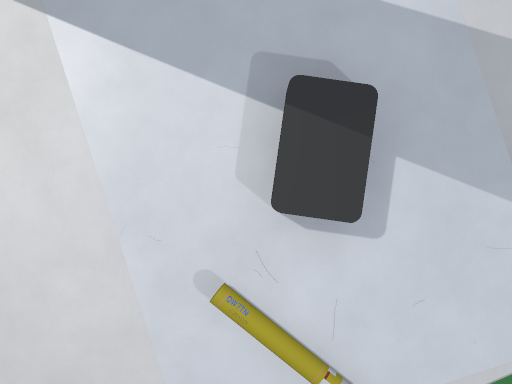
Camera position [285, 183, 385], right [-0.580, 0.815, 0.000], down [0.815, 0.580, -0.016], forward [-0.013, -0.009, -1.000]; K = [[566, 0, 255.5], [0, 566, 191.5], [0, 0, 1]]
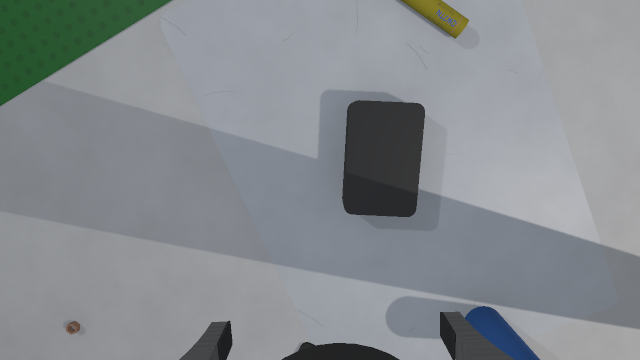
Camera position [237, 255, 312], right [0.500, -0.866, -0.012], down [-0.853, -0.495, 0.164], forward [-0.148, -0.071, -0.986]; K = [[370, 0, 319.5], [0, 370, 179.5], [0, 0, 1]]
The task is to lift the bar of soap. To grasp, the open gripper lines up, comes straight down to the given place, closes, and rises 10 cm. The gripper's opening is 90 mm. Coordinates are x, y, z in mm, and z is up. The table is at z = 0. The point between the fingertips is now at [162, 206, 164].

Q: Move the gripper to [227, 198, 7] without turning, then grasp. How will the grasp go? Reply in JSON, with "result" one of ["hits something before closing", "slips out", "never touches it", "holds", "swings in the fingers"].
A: {"result": "holds"}

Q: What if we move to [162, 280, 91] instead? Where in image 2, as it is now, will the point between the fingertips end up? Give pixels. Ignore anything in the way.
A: [228, 205]
